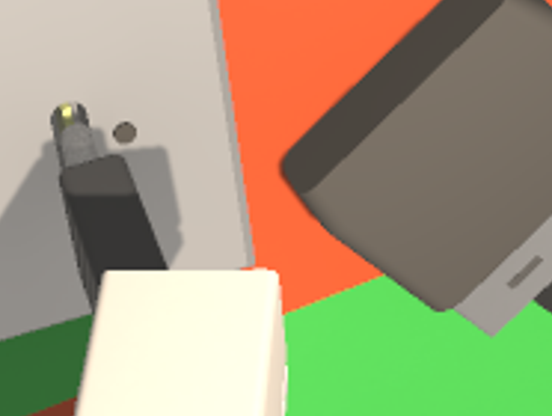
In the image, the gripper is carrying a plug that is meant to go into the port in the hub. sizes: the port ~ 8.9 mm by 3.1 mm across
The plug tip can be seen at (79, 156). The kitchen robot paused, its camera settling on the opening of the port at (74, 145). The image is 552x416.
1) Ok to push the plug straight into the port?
No. Swing the plug's tail end 10.4° nearer to the camera, pivoting on its tip. Then guide it straight in.
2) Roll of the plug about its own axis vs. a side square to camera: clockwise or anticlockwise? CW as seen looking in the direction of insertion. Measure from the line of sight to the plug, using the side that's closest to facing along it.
Clockwise
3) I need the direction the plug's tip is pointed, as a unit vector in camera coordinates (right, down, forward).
[-0.40, -0.62, 0.67]
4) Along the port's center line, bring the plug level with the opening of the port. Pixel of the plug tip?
(74, 145)
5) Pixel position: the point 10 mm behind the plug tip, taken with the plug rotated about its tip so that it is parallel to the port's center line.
(105, 223)
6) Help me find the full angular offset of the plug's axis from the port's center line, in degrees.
10.4°
